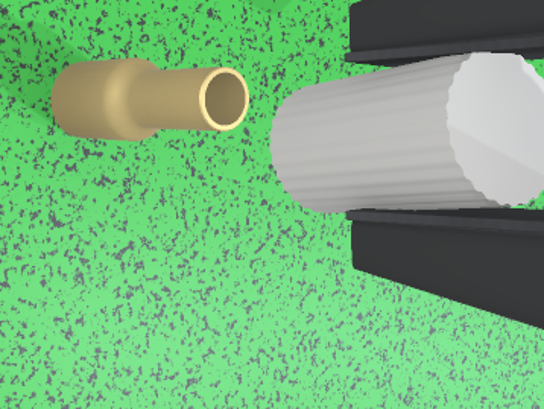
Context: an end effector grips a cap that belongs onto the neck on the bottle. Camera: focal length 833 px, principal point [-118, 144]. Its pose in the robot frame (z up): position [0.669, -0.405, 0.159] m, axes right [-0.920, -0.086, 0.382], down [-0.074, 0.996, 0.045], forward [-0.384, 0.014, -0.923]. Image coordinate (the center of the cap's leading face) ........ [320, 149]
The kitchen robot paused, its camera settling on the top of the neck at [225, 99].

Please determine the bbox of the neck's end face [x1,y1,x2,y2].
[200, 66, 249, 131]
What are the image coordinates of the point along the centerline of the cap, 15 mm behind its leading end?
[424, 136]
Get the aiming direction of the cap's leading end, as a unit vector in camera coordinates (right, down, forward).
[-0.32, 0.11, 0.94]
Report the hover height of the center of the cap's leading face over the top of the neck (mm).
35.0 mm
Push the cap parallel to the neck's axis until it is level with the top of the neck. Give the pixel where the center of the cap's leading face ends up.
[146, 138]
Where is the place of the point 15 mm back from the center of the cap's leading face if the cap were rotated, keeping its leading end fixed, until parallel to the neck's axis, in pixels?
[430, 155]
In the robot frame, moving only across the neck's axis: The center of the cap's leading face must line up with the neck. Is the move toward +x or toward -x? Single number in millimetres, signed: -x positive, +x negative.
+17.0
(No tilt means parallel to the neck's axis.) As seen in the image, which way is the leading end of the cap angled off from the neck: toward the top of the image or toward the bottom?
bottom
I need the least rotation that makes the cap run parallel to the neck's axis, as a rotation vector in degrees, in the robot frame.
[-9, -4, 0]
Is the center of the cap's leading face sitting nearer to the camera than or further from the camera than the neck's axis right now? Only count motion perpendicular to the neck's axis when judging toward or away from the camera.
Nearer
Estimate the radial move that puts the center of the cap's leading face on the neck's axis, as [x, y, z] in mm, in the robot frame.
[-17.0, -8.6, 0.0]
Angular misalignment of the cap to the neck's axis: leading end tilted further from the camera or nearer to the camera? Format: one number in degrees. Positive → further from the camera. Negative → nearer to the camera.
+3.5
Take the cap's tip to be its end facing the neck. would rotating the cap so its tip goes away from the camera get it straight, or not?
no
